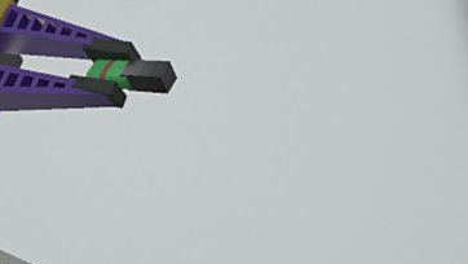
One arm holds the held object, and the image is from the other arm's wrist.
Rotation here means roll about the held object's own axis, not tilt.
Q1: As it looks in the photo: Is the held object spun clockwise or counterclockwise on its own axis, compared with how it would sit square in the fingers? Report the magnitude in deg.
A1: 16° clockwise

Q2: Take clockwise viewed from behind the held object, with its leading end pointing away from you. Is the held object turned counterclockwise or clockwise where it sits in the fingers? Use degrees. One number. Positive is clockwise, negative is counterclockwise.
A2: -16
